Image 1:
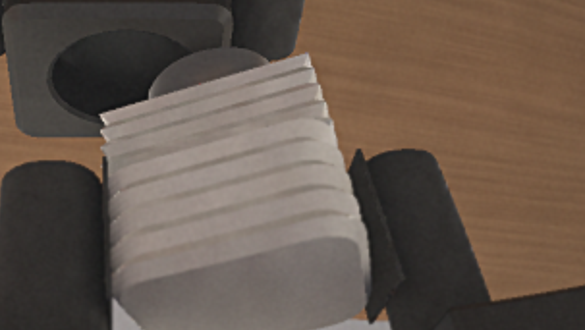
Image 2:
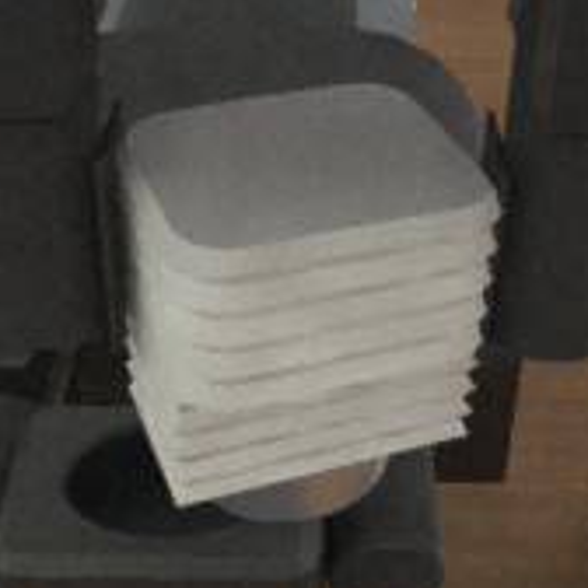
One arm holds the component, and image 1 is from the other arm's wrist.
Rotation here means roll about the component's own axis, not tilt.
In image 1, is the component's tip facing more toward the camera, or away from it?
away
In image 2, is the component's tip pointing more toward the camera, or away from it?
away
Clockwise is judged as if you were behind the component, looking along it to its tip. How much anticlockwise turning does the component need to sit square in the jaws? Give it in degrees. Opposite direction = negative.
-21
